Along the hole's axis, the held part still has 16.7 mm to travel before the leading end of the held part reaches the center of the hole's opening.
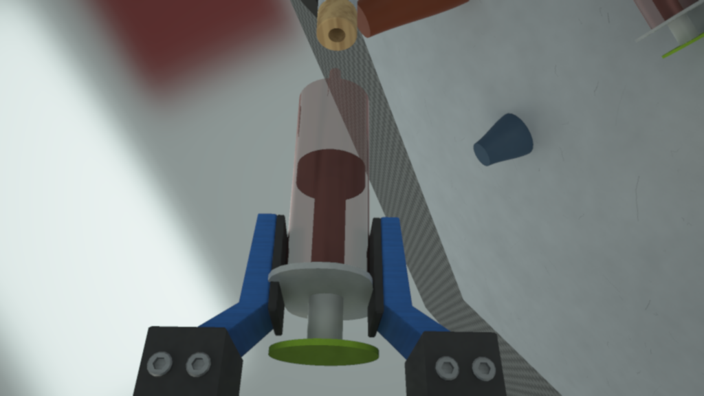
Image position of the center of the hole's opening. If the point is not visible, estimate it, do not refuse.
[336, 35]
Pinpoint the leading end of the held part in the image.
[335, 71]
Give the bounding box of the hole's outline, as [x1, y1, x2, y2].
[328, 28, 345, 42]
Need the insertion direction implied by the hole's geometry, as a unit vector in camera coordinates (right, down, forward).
[0.00, -0.84, 0.54]
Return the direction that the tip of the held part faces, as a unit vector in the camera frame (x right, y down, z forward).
[0.01, -0.88, 0.48]
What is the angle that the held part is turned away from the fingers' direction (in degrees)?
4°
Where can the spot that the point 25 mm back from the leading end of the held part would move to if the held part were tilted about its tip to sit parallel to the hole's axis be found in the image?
[333, 126]
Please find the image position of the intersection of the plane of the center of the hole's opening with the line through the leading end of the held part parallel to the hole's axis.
[336, 39]
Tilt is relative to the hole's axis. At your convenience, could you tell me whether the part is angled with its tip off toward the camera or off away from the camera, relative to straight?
Toward
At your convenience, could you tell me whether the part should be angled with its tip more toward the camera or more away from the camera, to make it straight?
Away
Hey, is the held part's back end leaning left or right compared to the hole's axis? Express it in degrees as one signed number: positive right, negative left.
-1
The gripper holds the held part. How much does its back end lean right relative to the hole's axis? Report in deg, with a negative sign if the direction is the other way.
-1
